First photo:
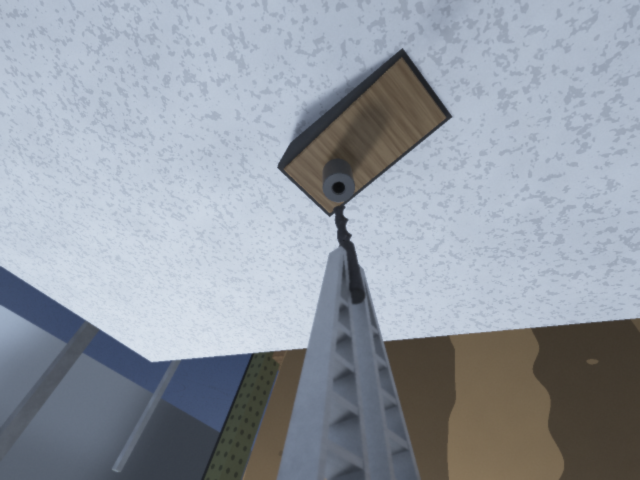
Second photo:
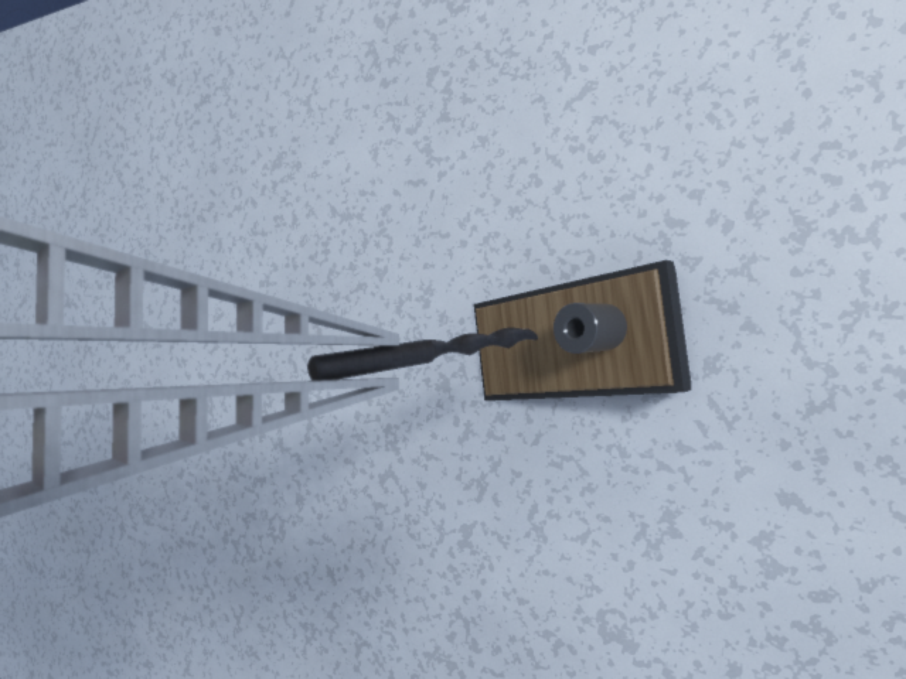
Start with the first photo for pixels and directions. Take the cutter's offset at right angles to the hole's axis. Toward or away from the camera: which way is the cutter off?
Toward the camera
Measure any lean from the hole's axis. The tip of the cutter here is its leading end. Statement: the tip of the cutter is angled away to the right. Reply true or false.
false
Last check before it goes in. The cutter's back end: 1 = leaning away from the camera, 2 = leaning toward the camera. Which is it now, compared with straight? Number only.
2
